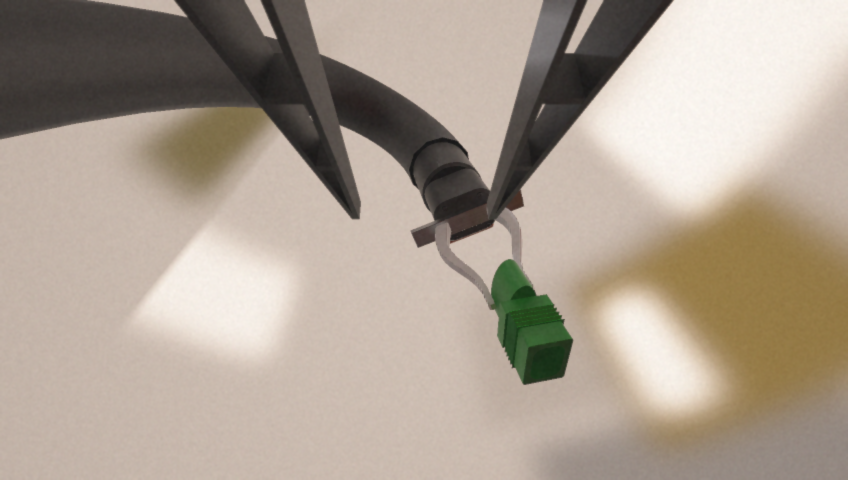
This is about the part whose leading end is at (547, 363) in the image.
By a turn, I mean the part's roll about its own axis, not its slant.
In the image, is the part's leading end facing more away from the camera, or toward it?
toward
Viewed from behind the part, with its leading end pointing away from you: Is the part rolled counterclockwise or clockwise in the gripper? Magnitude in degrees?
counterclockwise, 16°
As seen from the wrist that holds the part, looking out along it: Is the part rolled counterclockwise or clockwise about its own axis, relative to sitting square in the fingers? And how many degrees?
counterclockwise, 16°
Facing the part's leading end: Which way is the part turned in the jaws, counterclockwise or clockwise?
clockwise
